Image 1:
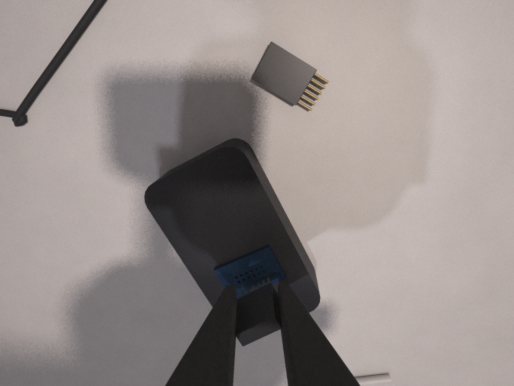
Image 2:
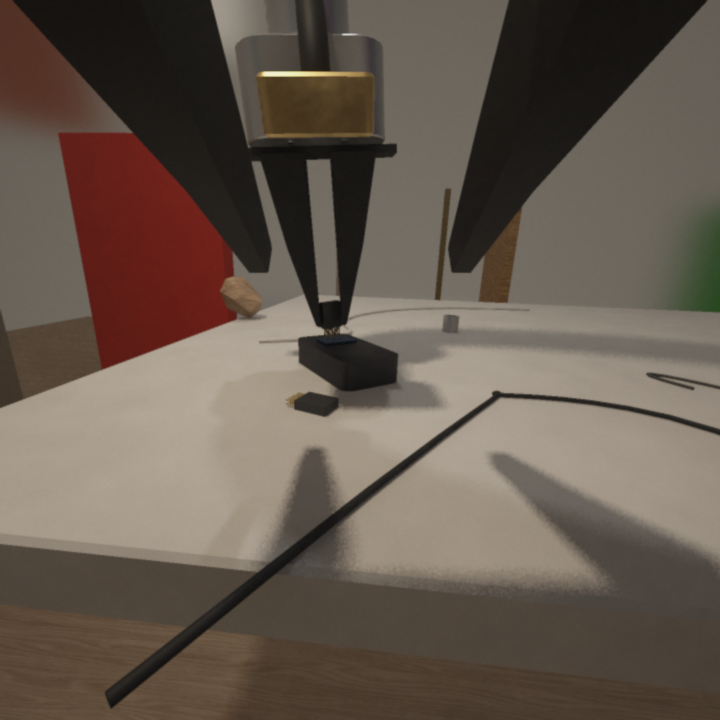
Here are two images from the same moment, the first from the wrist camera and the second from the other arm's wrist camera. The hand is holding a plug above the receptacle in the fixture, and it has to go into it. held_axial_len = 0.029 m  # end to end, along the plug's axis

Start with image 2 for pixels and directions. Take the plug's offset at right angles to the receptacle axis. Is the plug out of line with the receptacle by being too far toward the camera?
No
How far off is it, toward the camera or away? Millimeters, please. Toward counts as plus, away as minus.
-4.6 mm
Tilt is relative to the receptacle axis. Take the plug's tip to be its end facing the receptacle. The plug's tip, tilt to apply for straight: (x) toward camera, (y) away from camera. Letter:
x
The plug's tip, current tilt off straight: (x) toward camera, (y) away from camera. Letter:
y
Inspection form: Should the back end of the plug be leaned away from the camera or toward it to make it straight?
The back end should be leaned 3.3° away from the camera.
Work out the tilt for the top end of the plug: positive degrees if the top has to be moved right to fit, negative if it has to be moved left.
+4.9°
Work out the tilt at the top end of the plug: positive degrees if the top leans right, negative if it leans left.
-4.9°
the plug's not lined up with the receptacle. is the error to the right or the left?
to the left
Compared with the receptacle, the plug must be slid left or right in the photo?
Right
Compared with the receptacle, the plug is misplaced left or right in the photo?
Left
